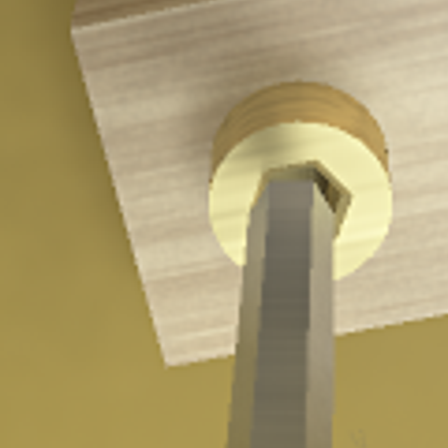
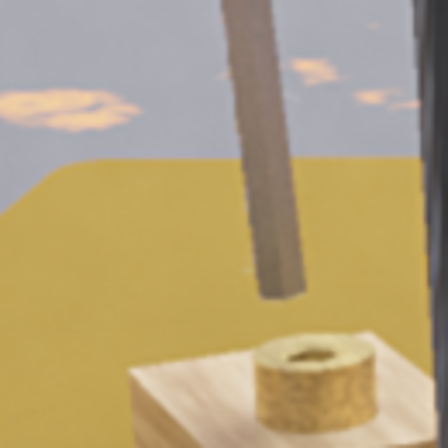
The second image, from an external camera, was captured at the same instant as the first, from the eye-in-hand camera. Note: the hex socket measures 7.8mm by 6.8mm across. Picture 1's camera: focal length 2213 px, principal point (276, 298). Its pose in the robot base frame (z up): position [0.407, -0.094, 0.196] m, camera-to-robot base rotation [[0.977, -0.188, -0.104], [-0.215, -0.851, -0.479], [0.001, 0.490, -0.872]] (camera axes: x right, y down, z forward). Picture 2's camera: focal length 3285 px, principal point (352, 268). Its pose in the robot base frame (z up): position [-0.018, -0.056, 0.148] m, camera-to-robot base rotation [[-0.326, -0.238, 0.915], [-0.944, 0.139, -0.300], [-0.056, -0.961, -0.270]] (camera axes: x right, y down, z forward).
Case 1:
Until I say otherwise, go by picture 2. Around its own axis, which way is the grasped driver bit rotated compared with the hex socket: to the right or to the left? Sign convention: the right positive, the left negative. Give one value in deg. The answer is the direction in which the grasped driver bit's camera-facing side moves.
-12

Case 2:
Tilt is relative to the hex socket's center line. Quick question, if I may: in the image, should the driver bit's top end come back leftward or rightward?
It should come back 3° rightward.

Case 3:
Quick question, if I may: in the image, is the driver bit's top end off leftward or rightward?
It is off 3° leftward.

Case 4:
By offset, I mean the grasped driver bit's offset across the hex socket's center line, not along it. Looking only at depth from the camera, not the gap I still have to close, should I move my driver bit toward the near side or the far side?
Toward the far side.

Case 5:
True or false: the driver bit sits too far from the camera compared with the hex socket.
False

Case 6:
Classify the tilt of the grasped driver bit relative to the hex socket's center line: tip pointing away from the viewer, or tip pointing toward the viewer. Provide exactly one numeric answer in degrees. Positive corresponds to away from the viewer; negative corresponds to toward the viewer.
2

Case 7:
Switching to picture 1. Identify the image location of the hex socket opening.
(300, 205)

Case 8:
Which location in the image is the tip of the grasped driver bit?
(291, 212)

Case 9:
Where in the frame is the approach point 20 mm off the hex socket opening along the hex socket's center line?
(303, 314)

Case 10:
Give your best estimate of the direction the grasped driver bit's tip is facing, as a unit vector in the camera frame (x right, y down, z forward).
[0.03, -0.44, 0.90]

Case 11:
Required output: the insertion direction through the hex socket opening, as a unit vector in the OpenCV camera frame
[0.00, -0.49, 0.87]

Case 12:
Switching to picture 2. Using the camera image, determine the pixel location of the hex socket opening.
(313, 351)

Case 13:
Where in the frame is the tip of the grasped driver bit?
(282, 294)

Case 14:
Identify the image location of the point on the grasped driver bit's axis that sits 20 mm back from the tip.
(264, 152)

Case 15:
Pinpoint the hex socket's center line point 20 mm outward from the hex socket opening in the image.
(304, 209)

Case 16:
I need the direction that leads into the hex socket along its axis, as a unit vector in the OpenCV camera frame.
[0.06, 0.96, 0.27]

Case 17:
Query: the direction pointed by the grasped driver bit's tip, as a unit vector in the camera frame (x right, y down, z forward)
[0.11, 0.95, 0.30]

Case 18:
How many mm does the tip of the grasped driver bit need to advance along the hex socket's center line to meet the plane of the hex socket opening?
8.7 mm

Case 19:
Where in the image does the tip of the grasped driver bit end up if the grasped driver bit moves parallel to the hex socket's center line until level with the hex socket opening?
(286, 356)

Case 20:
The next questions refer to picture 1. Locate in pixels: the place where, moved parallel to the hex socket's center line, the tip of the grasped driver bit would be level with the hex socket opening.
(290, 168)
